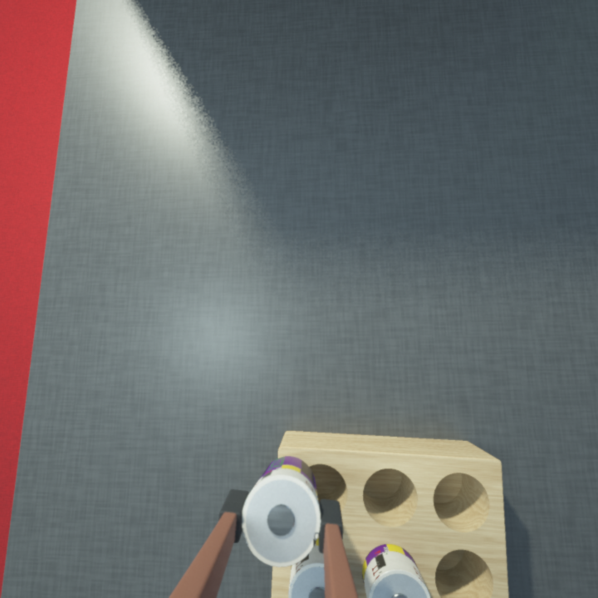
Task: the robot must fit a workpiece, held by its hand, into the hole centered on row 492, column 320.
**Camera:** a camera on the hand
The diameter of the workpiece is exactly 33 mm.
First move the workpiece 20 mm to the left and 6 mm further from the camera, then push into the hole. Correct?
Not yet. That move goes the wrong way. Swing the workpiece's back end 10 degrees further from the camera, pivoting on its tip. Shift the workpiece 20 mm to the right and 6 mm further from the camera. Then slide it straight in.
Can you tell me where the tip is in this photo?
[288, 486]
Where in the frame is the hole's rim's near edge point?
[323, 464]
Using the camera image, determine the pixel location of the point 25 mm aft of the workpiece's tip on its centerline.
[285, 497]
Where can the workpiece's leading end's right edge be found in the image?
[315, 489]
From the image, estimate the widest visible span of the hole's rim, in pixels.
58
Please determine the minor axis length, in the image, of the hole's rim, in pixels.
53
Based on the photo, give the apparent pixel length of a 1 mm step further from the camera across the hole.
1.7
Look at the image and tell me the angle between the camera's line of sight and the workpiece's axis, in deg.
12
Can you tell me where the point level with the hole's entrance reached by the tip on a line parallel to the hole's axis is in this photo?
[290, 477]
